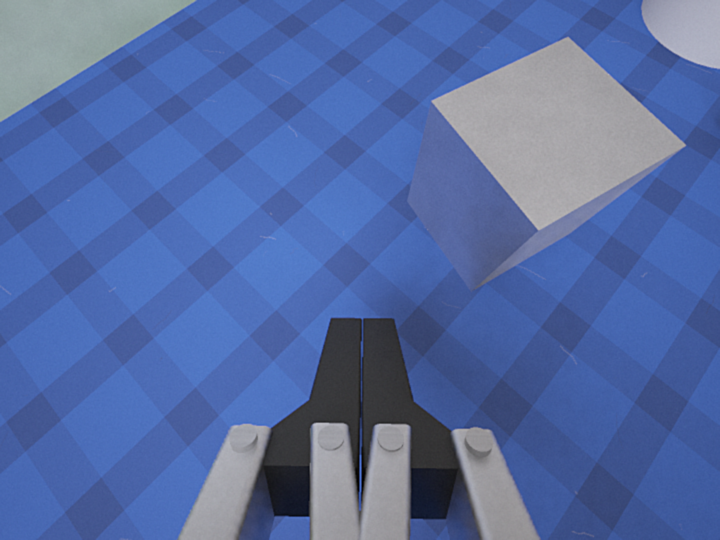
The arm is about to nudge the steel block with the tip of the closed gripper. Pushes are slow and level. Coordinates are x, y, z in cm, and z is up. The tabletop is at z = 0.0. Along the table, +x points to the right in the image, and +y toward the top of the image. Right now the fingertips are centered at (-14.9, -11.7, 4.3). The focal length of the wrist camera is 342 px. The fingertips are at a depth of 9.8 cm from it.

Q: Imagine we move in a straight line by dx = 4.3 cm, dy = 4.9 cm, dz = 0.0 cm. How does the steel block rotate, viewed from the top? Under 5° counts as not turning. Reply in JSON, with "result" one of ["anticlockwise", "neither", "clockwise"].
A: {"result": "neither"}

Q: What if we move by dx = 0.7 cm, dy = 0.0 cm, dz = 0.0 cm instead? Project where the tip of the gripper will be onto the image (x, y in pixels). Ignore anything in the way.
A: (387, 340)

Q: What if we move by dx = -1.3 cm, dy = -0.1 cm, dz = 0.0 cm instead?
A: (315, 344)

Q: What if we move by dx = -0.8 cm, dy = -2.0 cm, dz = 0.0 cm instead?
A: (332, 416)

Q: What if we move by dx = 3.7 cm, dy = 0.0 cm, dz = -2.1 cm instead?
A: (470, 349)

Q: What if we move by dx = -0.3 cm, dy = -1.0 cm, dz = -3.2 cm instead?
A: (355, 381)

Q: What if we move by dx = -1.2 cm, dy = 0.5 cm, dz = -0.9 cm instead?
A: (323, 329)
